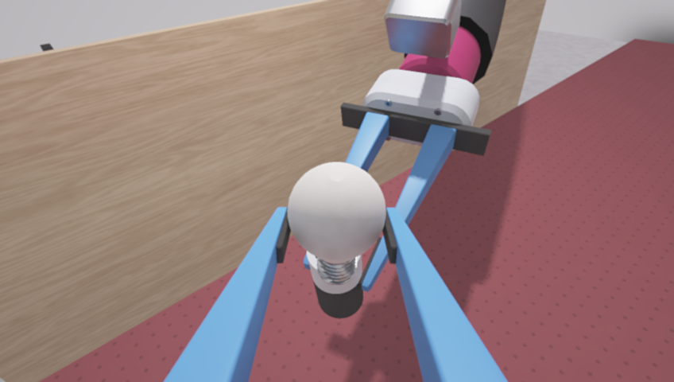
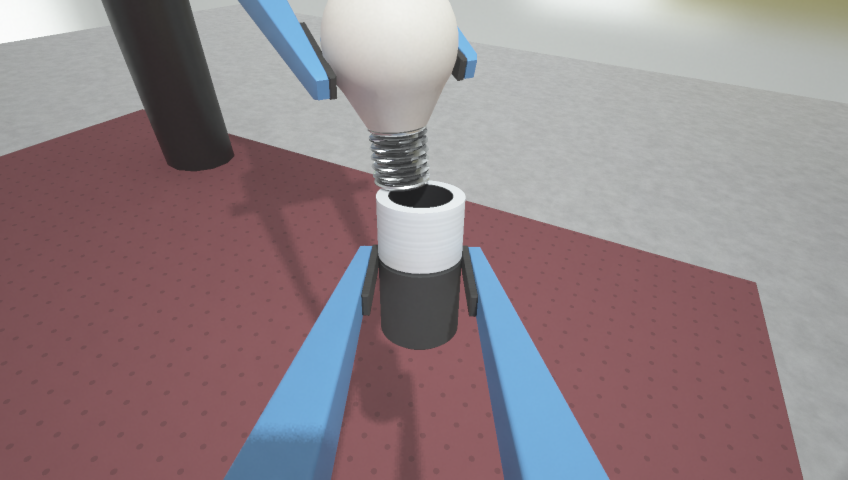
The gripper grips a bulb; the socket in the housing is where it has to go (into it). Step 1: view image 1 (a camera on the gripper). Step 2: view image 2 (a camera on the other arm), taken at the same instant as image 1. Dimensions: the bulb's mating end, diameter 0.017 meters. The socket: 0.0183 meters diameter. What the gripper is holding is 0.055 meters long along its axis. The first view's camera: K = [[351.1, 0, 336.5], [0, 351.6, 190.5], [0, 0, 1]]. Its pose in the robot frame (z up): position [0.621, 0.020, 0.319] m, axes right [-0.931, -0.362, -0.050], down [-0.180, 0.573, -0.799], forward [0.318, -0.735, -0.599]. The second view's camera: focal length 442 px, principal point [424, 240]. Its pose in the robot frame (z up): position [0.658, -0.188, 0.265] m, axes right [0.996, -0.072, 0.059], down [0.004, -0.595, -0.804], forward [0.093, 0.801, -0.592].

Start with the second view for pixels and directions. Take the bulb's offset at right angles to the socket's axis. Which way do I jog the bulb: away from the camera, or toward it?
toward
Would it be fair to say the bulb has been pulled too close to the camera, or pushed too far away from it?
pushed
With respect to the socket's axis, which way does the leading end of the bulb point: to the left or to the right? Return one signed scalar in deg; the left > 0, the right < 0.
-4
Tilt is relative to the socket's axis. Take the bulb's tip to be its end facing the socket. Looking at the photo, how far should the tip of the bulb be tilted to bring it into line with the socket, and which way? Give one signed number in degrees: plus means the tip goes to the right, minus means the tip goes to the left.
-4°
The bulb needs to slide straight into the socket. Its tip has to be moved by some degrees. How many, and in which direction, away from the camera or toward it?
2 degrees, toward the camera.
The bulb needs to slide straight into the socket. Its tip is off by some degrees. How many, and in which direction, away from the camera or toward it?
2 degrees, away from the camera.
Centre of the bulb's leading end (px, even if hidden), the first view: [336, 268]
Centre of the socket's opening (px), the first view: [333, 249]
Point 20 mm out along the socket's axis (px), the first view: [329, 221]
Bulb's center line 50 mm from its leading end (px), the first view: [336, 186]
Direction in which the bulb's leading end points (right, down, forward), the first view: [0.00, 0.70, 0.72]
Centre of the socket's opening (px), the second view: [420, 195]
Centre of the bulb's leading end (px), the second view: [402, 181]
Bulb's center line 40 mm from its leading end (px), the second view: [389, 32]
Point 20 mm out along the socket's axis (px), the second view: [421, 122]
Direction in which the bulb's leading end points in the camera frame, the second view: [0.06, 0.87, 0.49]
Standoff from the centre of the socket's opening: 0.8 mm
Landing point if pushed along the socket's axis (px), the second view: [402, 183]
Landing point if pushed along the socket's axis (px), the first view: [336, 269]
